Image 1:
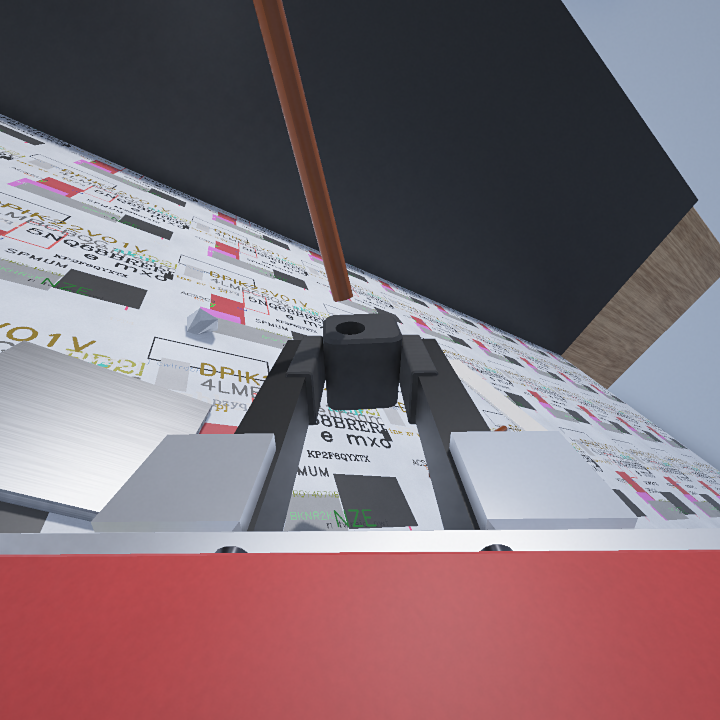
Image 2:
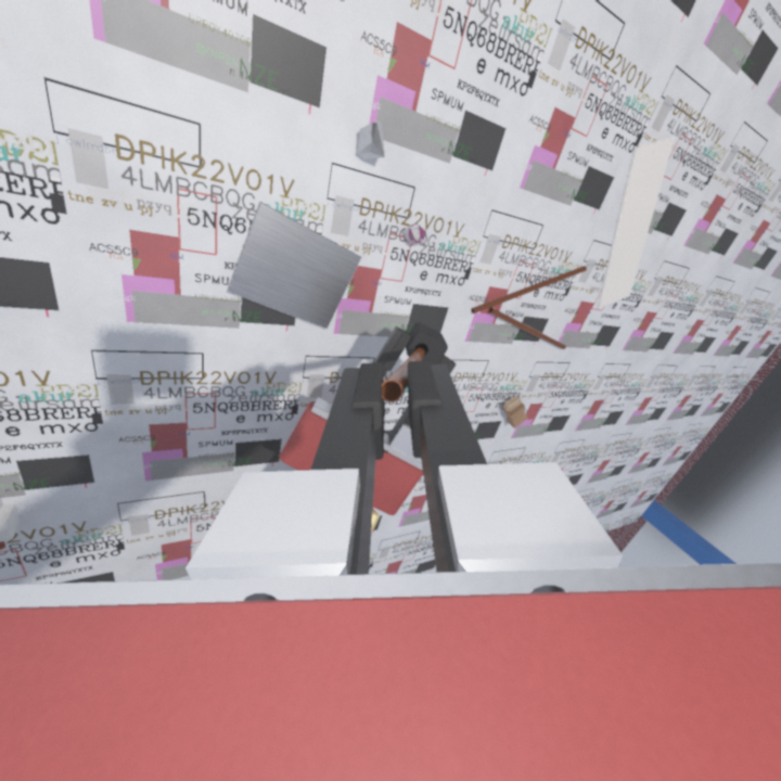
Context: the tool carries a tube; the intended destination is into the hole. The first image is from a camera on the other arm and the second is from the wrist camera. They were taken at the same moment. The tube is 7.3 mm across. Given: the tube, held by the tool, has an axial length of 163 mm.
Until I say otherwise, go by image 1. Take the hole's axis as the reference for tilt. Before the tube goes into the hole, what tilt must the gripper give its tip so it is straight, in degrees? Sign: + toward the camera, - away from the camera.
-8°
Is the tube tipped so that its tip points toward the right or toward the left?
Its tip points toward the right.
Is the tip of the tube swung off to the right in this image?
Yes.
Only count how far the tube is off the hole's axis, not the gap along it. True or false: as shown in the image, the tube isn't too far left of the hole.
False
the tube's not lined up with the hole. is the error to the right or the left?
to the left
